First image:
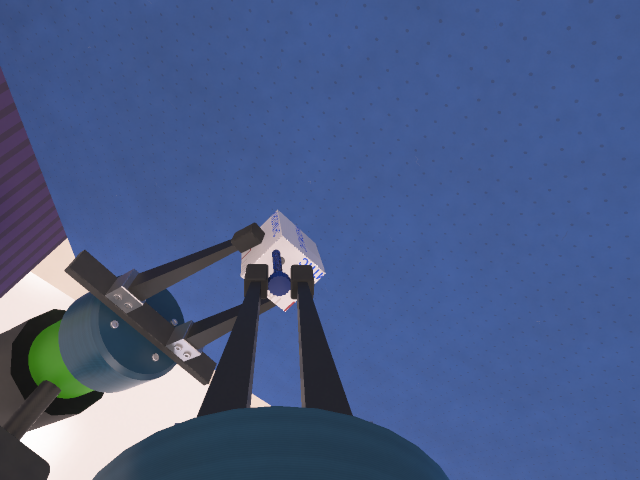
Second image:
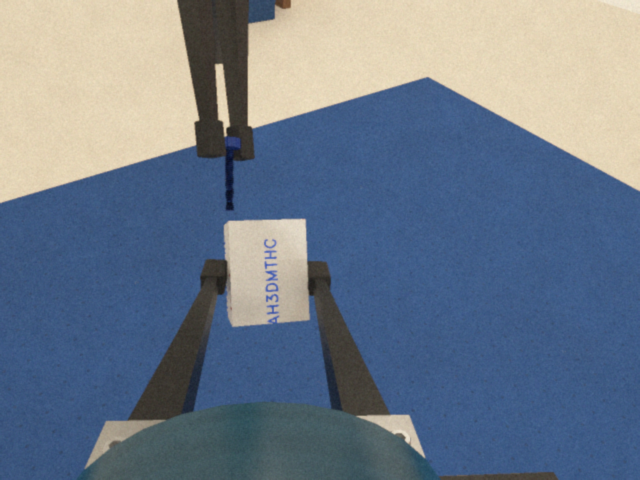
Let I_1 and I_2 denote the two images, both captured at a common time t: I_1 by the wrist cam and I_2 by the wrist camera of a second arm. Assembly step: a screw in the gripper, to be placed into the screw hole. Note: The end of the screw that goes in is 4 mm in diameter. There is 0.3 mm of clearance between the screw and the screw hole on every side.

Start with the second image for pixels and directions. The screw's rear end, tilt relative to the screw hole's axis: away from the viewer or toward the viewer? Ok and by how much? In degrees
toward, 2.0 deg
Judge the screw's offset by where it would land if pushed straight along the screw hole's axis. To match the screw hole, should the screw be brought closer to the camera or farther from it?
Closer
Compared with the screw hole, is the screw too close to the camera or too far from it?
Too far
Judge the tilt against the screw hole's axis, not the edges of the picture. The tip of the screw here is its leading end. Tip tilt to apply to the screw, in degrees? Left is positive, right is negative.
-1.7°
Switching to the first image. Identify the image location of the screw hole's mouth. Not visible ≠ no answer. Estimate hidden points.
[280, 261]
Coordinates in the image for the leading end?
[276, 253]
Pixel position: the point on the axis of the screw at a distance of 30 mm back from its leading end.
[279, 285]
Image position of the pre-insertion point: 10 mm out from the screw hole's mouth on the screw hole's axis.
[281, 269]
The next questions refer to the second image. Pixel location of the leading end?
[229, 211]
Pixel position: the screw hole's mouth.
[245, 223]
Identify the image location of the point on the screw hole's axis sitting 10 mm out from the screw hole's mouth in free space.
[244, 199]
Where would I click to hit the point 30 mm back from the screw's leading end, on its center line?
[229, 140]
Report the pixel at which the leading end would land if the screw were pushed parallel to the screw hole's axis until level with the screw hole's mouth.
[230, 223]
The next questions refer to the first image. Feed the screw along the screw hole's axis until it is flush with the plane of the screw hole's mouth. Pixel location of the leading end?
[275, 248]
